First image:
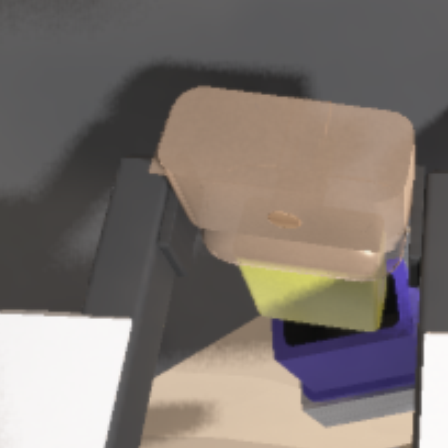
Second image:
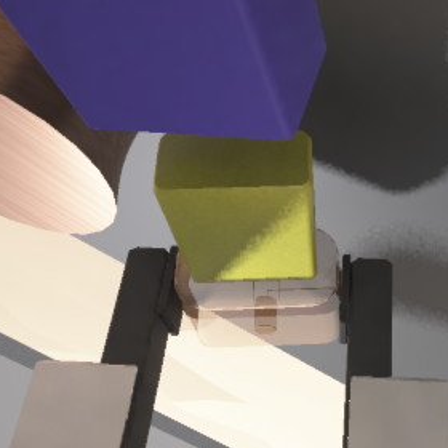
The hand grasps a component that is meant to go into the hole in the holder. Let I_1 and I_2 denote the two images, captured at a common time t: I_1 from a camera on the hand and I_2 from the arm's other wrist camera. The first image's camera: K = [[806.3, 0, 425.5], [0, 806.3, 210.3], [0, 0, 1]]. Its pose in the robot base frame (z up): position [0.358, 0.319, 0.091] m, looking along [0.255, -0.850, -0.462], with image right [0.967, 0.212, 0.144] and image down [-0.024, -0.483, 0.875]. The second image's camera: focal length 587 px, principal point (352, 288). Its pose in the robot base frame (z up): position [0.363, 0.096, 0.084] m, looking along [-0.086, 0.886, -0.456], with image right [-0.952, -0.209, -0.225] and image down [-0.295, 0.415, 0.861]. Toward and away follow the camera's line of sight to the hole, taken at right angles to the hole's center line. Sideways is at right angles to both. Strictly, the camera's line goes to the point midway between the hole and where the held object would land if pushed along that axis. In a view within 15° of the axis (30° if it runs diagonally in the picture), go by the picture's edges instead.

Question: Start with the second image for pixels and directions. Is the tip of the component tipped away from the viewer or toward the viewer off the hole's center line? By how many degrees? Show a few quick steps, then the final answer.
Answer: Tip at (233, 158)
50 mm back along its center line: (266, 303)
If it were straight, that would be at (307, 310)
The difference has a component of 21.6 px away from the viewer
At about 3.74 px/mm, that's 21.6 / 3.74 = 5.8 mm
Its back end leans asin(5.8 / 50) = 7° that way, so its tip points toward the viewer
Answer: toward, 7°
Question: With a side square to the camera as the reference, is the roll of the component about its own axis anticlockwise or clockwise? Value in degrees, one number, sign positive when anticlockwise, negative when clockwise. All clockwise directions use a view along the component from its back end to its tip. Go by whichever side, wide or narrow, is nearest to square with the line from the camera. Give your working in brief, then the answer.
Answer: Across its tip, its midline runs from (157, 160) to (308, 156)
Square to the camera, that would run from (157, 173) to (306, 144)
So it's rolled about 12° anticlockwise
Answer: 12
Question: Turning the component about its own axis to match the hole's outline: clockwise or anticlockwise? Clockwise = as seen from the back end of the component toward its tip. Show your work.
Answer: Across its tip, its midline runs from (157, 160) to (308, 156)
Matched to the hole, that would run from (162, 144) to (305, 173)
So it's rolled about 16° clockwise
Answer: anticlockwise
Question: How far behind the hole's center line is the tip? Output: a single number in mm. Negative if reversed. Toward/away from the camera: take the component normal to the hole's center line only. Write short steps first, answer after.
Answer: The second image: tip at (233, 158), hole at (207, 85)
The first image: tip at (323, 298), hole at (339, 308)
Let g be the gap along the axis, d the offset away from the second image's camera, and s the offset to the right in the second image
s ≈ -1.2 mm
In the second image it looks 10.9 mm out along the axis: 0.81 g - 0.59 d - 0.01 s = 10.9
In the first image it looks -1.2 mm across the axis (right is positive): 0.92 d - 0.38 s = -1.2
Solving: g = 12.1 mm, d = -1.8 mm
Answer: -1.8
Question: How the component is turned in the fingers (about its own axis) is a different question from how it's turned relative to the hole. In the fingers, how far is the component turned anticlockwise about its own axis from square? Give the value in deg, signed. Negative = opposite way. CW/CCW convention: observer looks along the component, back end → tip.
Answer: -6
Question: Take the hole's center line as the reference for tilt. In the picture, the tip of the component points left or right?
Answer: right
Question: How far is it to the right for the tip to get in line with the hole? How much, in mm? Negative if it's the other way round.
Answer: 1.2
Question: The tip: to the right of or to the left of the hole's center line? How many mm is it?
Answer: left, 1.2 mm
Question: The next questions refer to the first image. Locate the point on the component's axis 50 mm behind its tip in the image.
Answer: (294, 169)
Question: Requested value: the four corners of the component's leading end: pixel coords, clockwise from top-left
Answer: (273, 265), (385, 281), (376, 332), (261, 316)
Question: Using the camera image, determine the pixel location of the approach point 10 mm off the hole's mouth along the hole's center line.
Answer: (326, 292)
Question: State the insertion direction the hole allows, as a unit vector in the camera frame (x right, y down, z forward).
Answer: [0.17, 0.44, 0.88]
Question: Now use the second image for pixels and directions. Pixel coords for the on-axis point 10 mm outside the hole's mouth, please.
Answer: (231, 138)
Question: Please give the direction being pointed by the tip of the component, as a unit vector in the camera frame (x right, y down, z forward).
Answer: [0.03, -0.47, -0.88]
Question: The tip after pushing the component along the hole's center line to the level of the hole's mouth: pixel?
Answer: (202, 97)
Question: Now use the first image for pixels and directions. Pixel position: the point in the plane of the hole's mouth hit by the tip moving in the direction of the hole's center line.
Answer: (339, 318)
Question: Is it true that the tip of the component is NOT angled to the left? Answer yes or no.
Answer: no
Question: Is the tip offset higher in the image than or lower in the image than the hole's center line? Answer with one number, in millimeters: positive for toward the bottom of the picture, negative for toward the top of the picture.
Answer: 2.2
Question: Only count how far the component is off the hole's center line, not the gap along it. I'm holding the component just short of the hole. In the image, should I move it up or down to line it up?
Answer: up
